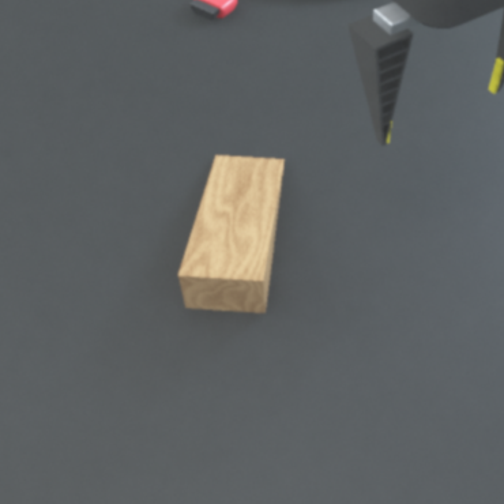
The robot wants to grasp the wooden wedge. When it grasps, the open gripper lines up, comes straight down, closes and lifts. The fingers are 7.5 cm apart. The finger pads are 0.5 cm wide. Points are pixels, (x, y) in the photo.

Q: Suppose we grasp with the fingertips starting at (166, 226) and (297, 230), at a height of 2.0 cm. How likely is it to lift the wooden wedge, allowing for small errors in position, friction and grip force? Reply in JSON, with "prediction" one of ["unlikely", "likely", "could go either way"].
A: {"prediction": "could go either way"}
